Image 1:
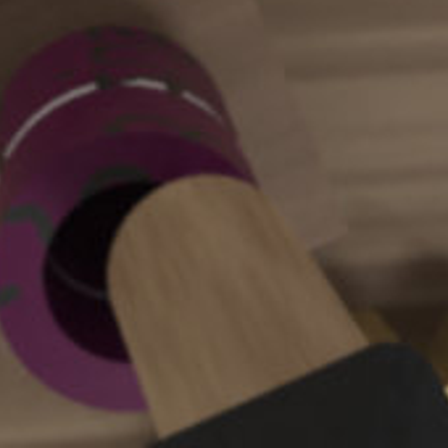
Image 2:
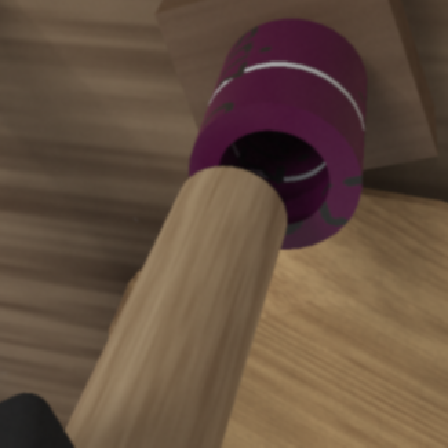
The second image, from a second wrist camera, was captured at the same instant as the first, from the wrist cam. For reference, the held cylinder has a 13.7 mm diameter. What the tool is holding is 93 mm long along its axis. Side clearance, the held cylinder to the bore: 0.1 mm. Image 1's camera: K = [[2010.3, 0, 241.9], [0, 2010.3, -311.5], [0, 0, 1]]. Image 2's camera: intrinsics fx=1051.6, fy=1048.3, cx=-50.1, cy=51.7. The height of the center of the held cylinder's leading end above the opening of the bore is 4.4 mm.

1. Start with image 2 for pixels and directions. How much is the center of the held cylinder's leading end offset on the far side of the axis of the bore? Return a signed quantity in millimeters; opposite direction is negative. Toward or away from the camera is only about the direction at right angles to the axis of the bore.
+2.9
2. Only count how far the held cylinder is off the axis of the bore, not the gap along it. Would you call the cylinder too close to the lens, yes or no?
No
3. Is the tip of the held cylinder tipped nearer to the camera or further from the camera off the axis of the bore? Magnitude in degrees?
2 degrees nearer
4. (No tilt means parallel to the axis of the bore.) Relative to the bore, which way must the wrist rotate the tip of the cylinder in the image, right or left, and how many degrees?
Left, 3 degrees
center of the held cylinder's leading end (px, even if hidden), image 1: (199, 260)
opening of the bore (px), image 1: (136, 272)
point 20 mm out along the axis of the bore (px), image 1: (160, 388)
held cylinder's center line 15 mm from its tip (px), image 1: (237, 338)
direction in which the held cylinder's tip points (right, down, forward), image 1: [-0.19, -0.06, 0.98]
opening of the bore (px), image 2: (272, 178)
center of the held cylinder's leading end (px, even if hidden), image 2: (233, 206)
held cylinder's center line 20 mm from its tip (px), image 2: (198, 296)
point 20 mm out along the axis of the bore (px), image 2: (254, 262)
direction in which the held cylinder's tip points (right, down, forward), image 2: [0.42, -0.39, 0.82]
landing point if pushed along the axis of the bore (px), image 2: (238, 189)
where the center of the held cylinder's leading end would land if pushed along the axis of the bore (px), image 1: (192, 238)
